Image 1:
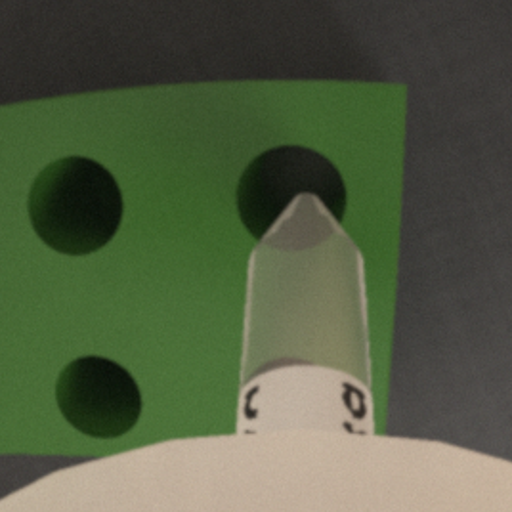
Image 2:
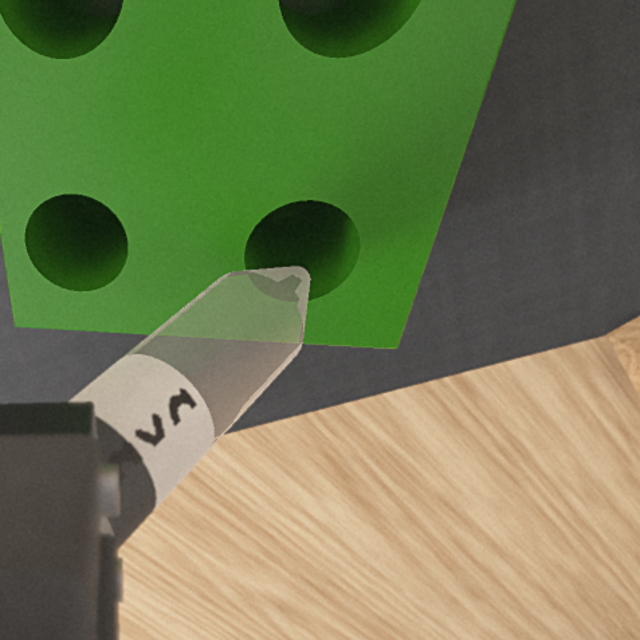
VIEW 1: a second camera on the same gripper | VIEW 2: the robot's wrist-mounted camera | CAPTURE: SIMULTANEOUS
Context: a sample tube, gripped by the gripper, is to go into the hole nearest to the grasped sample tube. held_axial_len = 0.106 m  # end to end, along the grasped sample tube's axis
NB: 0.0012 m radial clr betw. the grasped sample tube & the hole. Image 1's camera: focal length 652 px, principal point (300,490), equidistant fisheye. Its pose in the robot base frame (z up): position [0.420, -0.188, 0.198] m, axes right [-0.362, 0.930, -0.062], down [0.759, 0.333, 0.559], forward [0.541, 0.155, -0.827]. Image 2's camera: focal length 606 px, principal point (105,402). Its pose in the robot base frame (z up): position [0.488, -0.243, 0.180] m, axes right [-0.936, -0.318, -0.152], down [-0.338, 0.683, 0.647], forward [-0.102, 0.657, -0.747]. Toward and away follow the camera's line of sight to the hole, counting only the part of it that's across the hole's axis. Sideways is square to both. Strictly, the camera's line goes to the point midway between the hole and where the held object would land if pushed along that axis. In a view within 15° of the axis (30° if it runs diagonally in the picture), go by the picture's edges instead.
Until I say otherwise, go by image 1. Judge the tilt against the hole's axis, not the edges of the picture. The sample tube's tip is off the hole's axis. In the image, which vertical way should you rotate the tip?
Down
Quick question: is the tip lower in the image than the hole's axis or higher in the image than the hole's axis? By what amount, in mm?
Lower, 0.3 mm
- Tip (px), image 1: (306,202)
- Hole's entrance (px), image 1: (290,198)
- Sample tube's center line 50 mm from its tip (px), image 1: (305,391)
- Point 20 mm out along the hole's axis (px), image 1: (283,213)
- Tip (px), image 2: (298,277)
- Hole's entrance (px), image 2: (300,254)
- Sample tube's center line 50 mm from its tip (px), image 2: (168,400)
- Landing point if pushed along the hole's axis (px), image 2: (296,268)
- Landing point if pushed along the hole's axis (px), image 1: (307,200)
